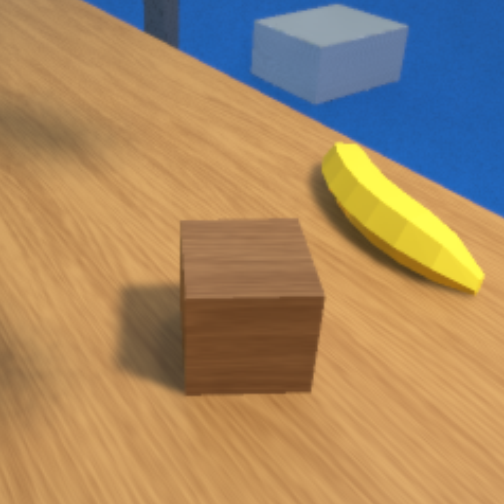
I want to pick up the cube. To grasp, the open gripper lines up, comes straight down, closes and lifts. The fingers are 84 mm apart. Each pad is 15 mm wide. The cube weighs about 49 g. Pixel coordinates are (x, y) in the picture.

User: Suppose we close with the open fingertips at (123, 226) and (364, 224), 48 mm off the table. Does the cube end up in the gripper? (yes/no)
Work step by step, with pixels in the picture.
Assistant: Way in: clear.
Between the pads: nothing. They close 4 mm short of it.
Answer: no
